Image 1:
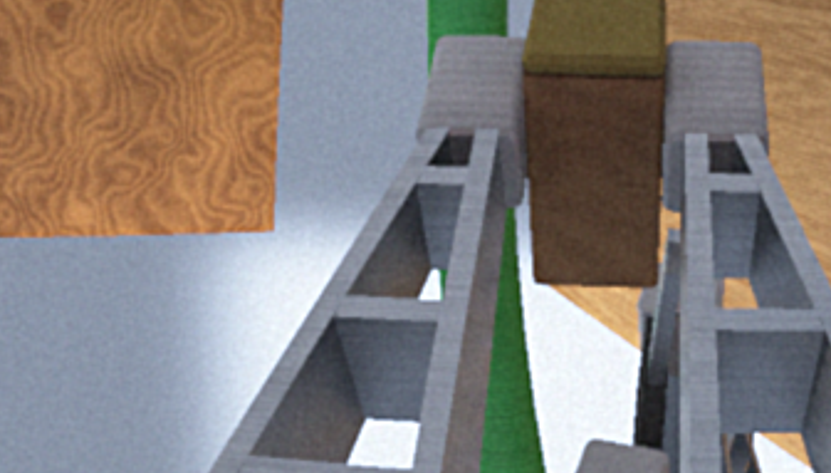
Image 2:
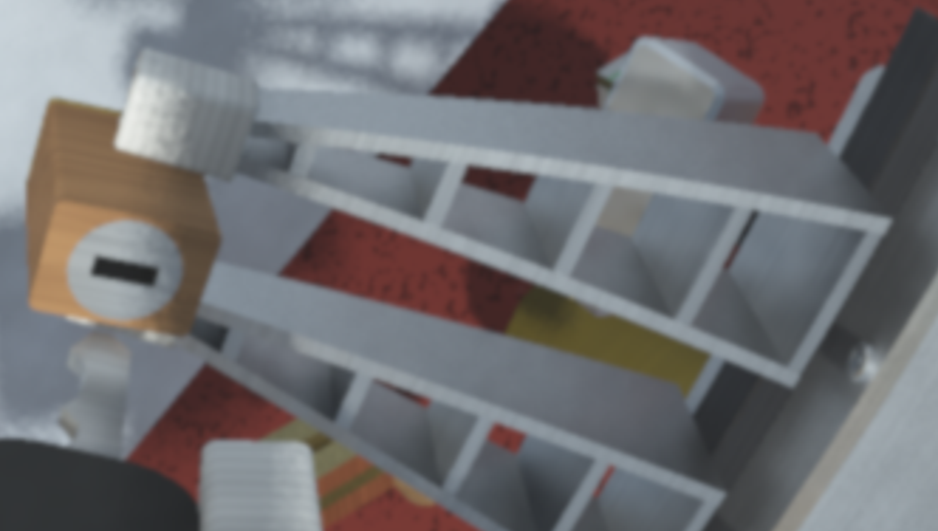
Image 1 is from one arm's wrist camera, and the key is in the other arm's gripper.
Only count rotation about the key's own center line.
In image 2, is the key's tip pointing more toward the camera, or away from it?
Away
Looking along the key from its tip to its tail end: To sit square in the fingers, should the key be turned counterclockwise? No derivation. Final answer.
No
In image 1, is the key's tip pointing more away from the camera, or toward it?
Toward
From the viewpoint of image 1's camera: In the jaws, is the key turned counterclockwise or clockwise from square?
Counterclockwise
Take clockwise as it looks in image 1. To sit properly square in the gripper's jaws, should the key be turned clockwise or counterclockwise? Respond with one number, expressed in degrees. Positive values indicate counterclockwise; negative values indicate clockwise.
-13
